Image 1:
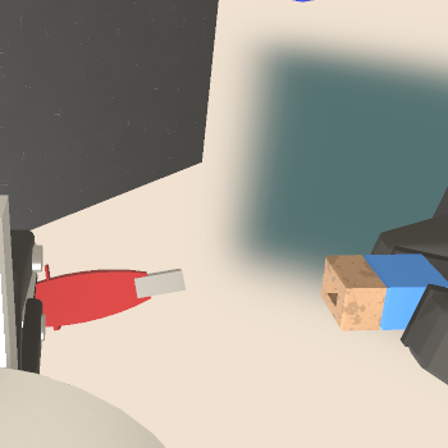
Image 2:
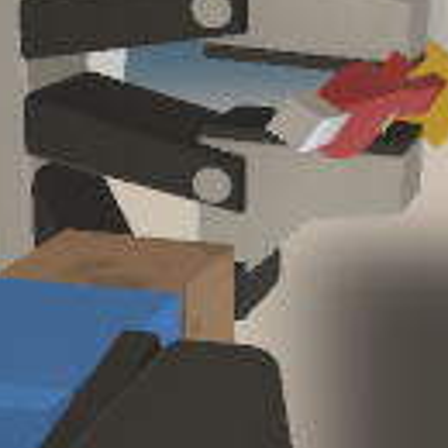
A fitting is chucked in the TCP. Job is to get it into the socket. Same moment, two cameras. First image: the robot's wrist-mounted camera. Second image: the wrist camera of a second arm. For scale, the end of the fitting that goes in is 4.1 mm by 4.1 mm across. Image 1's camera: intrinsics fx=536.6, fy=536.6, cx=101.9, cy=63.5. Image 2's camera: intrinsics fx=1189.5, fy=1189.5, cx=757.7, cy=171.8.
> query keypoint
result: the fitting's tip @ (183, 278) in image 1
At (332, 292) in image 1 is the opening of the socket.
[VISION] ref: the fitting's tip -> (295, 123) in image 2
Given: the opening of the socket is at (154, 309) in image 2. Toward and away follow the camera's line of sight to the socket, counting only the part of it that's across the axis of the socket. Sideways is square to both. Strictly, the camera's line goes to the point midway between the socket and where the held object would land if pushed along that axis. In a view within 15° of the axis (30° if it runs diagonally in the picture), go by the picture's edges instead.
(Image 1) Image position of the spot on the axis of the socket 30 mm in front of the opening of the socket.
(202, 294)

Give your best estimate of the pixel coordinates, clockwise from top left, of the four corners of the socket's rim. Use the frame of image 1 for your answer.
(329, 276), (338, 290), (335, 307), (327, 293)

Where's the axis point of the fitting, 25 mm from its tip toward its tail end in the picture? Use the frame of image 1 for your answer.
(72, 297)

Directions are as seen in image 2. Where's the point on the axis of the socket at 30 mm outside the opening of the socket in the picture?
(290, 189)

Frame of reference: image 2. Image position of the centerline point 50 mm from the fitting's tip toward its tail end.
(401, 99)

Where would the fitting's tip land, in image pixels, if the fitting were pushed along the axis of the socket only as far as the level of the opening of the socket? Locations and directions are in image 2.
(136, 239)

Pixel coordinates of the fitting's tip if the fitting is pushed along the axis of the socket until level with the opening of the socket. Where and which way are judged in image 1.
(337, 276)

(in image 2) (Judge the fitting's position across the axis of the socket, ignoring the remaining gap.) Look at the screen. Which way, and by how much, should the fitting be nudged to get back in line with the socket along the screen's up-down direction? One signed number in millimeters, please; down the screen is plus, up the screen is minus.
+4.5 mm

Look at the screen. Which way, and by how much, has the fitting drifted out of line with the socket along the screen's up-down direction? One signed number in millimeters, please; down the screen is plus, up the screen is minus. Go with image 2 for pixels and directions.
-4.5 mm

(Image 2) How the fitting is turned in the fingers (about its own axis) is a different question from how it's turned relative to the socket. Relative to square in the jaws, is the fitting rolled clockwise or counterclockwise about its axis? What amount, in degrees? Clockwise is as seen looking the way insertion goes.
counterclockwise, 31 deg

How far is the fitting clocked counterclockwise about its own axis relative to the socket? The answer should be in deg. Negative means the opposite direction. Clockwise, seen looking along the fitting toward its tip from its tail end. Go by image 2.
31

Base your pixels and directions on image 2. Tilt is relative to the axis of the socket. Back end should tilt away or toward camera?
toward

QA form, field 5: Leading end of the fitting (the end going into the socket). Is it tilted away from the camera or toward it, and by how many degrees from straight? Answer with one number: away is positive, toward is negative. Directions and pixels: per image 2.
-7°

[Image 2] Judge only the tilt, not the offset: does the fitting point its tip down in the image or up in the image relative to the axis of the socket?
up
